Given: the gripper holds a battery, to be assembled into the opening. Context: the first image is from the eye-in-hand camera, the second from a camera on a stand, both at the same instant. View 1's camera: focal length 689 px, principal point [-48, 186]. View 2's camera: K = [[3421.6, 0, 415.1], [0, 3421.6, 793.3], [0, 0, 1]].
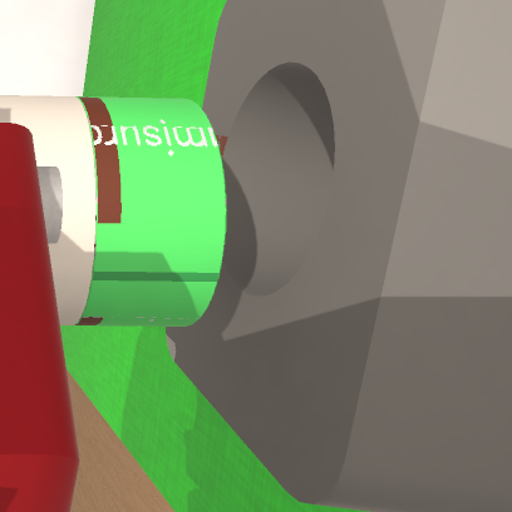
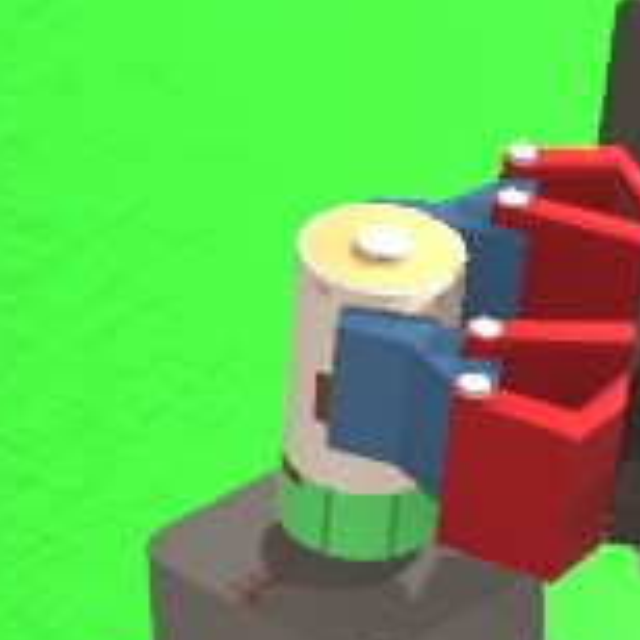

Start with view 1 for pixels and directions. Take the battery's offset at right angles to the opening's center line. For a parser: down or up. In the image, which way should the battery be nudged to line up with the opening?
up
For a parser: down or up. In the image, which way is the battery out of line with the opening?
down
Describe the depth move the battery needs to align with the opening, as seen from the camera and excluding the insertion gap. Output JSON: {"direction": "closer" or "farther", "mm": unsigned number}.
{"direction": "closer", "mm": 1.2}
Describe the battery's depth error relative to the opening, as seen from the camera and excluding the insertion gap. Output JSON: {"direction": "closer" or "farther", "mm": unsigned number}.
{"direction": "farther", "mm": 1.2}
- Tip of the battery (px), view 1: [181, 211]
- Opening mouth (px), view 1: [265, 179]
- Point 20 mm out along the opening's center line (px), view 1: [92, 155]
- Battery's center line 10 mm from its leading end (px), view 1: [95, 210]
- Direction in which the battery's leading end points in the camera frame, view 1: [1.00, 0.02, 0.03]
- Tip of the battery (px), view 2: [356, 514]
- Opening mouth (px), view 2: [339, 545]
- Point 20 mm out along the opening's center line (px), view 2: [336, 439]
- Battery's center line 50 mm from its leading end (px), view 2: [381, 246]
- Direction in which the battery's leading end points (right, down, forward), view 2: [-0.09, 0.76, 0.64]
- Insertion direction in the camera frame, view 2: [0.01, 0.81, 0.59]
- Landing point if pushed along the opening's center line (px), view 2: [358, 558]
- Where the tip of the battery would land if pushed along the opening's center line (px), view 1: [254, 221]
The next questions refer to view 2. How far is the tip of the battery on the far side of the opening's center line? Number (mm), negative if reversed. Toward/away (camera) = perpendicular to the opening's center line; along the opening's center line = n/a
-4.2
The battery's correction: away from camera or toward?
Away from the camera.
